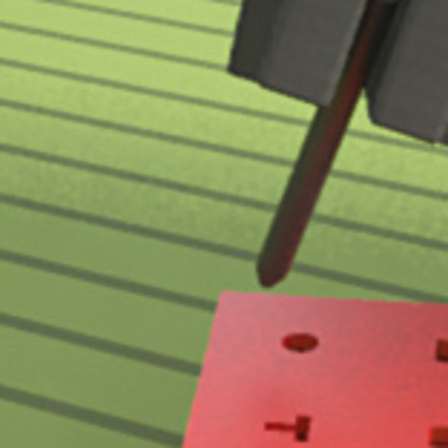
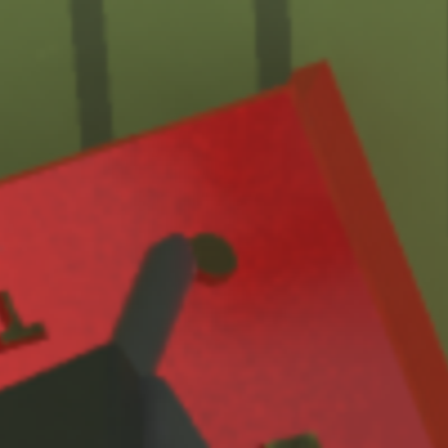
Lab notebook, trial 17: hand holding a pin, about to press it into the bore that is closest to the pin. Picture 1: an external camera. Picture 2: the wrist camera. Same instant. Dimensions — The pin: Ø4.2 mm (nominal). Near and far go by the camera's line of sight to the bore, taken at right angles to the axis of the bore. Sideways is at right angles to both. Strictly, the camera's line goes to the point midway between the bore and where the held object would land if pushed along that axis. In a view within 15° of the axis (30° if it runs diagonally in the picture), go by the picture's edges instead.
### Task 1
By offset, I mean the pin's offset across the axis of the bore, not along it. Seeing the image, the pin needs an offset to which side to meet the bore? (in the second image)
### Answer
The right

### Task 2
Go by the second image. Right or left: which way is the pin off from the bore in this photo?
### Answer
It's off to the left.

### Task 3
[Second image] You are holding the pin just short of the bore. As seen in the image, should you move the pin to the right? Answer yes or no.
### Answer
Yes

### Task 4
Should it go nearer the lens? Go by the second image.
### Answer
No

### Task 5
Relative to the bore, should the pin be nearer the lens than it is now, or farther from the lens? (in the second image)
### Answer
Farther

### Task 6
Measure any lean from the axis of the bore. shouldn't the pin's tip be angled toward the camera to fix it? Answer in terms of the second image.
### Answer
no
